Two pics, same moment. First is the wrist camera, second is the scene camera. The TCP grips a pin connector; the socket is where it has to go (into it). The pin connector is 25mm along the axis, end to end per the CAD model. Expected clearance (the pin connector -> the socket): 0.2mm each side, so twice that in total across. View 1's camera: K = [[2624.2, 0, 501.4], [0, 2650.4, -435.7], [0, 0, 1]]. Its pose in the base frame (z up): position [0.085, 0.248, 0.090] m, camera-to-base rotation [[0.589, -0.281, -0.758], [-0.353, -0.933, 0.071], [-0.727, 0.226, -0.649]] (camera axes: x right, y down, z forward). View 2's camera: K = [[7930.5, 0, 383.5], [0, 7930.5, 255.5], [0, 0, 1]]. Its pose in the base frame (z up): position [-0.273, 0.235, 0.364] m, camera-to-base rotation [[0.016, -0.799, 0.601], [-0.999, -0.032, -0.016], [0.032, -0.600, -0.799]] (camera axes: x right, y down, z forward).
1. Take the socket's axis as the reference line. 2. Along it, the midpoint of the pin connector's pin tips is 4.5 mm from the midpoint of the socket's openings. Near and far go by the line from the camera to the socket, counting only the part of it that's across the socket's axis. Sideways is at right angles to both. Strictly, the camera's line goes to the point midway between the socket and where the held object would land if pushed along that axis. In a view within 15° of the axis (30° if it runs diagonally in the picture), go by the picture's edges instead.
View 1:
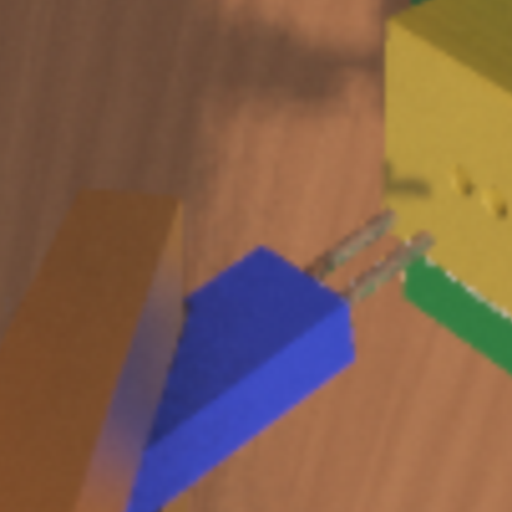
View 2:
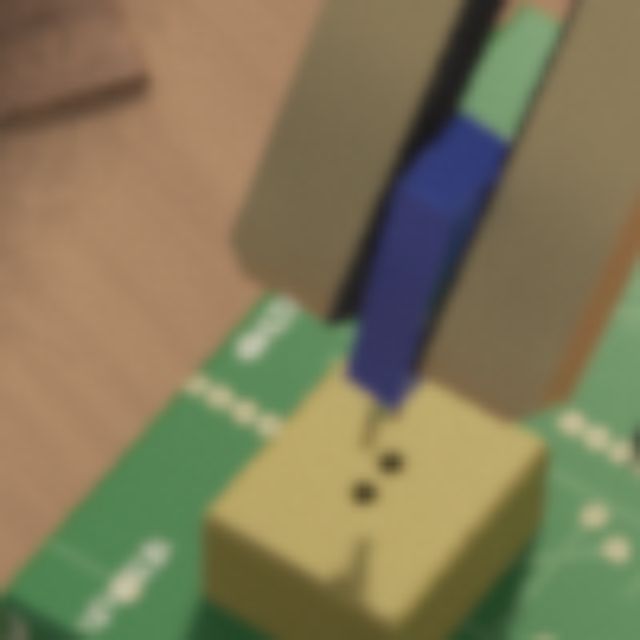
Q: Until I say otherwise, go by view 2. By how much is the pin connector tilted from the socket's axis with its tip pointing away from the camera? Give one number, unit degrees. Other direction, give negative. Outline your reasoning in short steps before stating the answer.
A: If it were straight, the pin connector would be seen about 36° from end-on
It's seen about 35° from end-on
Its tail end leans 36 - 35 = 1° nearer to the camera, so its tip points further from the camera
Final answer: 1
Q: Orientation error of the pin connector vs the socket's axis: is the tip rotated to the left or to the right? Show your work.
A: Tip at (379, 430)
20 mm back along its center line: (443, 218)
If it were straight, that would be at (391, 205)
The difference has a component of 52.0 px to the right
At about 19.28 px/mm, that's 52.0 / 19.28 = 2.7 mm
Its tail end leans asin(2.7 / 20) = 8° that way, so its tip points to the left
Final answer: left
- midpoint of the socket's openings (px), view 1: (478, 192)
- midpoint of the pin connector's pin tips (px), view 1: (409, 227)
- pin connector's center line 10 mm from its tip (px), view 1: (257, 338)
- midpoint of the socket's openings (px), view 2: (377, 478)
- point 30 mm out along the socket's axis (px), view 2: (395, 140)
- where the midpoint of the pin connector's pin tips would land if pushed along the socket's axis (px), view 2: (377, 478)
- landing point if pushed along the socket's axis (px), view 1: (477, 191)
